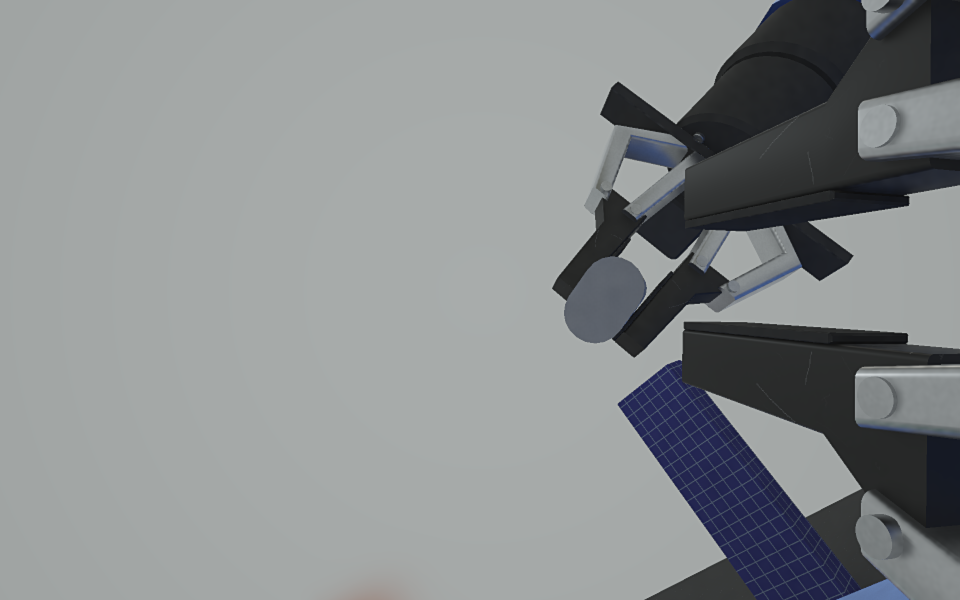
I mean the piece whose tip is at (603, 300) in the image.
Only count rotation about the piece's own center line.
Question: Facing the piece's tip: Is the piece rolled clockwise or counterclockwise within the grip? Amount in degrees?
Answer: counterclockwise, 5°
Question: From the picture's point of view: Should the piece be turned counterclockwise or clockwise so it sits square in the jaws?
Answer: clockwise
